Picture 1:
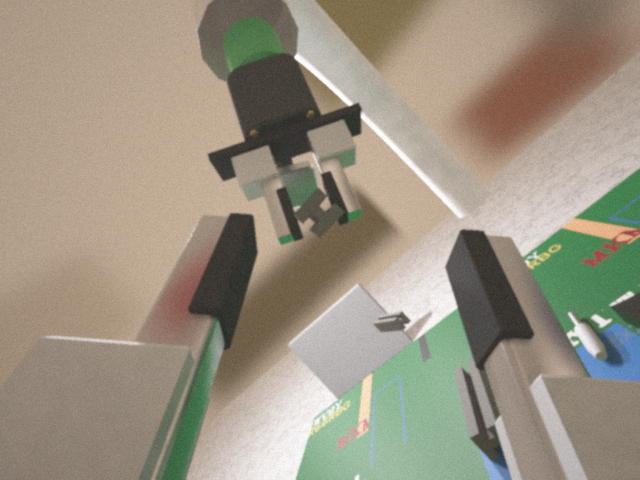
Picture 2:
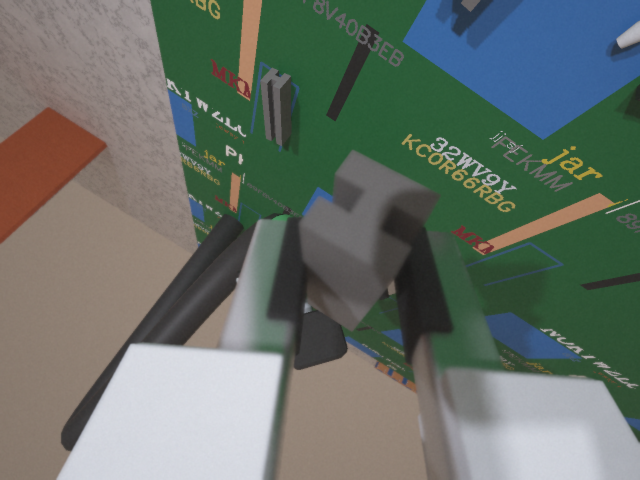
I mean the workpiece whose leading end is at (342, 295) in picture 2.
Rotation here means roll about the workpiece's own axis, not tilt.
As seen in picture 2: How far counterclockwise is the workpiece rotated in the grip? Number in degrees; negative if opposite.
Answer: -28
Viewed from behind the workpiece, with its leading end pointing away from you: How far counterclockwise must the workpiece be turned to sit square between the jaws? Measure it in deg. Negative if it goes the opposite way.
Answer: +28
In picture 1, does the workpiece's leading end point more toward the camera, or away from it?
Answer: toward
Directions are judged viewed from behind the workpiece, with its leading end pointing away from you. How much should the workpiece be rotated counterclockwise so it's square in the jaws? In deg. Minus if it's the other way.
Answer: +28
